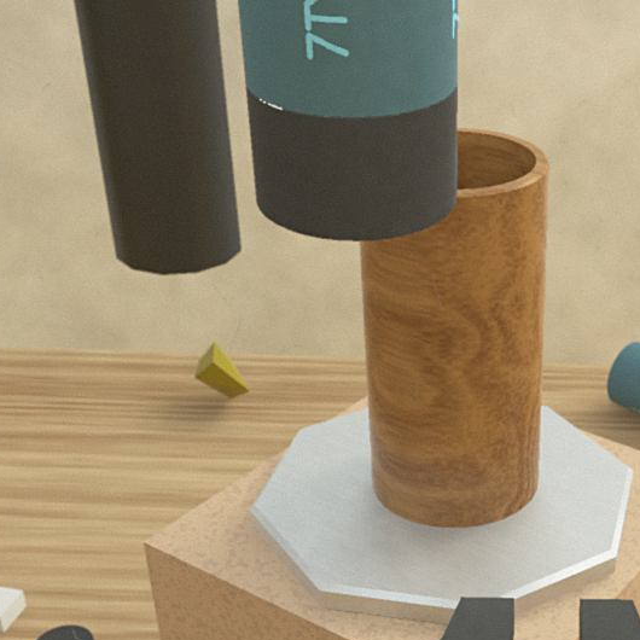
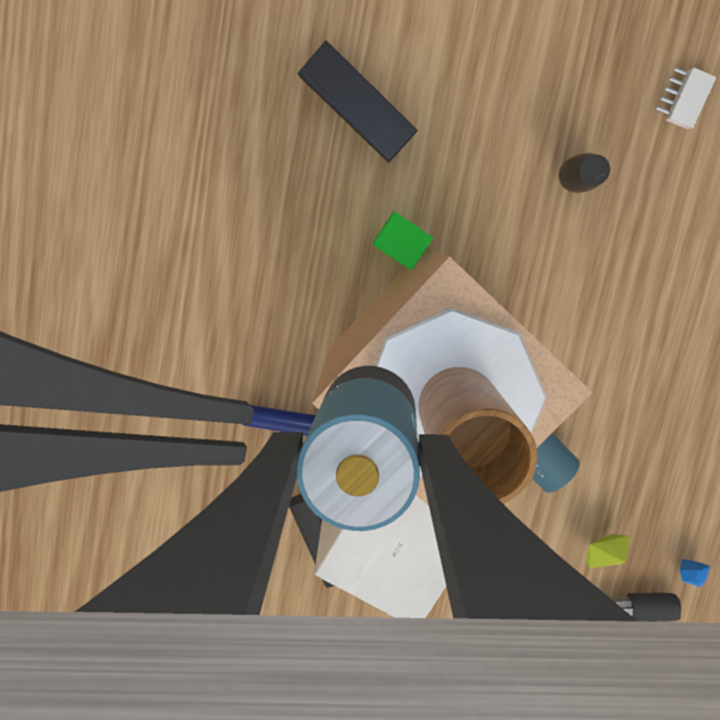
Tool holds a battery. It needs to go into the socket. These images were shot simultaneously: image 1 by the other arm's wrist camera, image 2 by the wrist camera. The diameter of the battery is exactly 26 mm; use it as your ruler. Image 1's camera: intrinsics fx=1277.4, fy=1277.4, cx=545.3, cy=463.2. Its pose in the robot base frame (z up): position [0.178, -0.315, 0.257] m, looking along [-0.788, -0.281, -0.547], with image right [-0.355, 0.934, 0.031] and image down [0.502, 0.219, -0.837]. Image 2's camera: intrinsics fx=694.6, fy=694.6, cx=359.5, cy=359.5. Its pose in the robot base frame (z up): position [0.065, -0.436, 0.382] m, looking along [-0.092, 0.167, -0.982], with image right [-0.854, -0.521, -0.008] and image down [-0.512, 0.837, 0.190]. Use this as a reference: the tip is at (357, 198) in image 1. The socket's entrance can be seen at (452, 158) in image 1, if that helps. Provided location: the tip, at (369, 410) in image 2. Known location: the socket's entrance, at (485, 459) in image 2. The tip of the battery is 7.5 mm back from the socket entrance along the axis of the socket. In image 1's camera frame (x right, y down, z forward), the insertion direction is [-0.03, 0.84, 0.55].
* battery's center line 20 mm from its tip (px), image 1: (351, 46)

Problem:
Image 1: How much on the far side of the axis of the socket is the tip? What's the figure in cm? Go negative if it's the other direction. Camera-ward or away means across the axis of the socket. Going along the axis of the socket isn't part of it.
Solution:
-3.57

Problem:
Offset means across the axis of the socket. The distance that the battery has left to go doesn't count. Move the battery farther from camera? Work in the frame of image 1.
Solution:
Yes
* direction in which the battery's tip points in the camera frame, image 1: [-0.05, 0.81, 0.59]
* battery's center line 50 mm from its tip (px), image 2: (357, 474)
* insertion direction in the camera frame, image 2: [0.01, -0.19, 0.98]
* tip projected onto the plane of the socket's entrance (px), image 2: (369, 403)

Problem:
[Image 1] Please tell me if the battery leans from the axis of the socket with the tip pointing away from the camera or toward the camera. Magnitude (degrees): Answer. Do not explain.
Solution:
away, 3°

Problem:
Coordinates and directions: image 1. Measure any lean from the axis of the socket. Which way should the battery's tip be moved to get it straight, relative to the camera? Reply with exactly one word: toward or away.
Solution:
toward
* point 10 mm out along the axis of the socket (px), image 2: (491, 471)
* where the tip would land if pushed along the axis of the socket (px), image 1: (360, 251)
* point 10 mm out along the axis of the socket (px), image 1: (452, 95)

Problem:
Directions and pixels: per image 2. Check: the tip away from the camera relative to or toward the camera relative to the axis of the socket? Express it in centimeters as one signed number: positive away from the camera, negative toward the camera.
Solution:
-2.61

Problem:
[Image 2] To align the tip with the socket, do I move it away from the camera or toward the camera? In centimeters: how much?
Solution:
away, 2.61 cm
